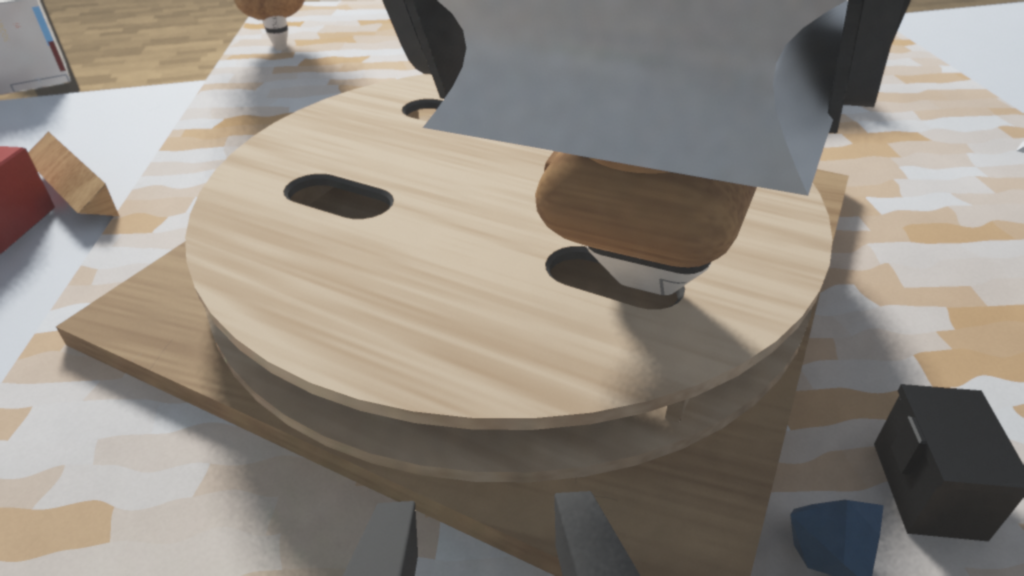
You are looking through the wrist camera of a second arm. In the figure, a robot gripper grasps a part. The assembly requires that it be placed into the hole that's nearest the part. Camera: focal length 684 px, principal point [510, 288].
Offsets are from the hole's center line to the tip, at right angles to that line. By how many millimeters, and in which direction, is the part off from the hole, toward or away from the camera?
1.7 mm toward the camera
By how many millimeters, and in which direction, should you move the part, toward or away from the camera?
1.7 mm away from the camera
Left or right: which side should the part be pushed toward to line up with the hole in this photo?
left
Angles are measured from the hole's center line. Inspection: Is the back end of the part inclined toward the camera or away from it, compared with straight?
The back end is inclined 8.1° toward the camera.
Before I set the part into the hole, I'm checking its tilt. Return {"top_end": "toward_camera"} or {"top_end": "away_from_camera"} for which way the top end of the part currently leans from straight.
{"top_end": "toward_camera"}
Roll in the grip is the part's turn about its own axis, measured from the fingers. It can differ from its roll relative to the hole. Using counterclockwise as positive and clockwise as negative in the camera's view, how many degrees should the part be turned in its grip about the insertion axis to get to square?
+2.9°
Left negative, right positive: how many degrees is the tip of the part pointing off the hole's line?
5.8°
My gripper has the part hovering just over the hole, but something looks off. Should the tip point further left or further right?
Further left.
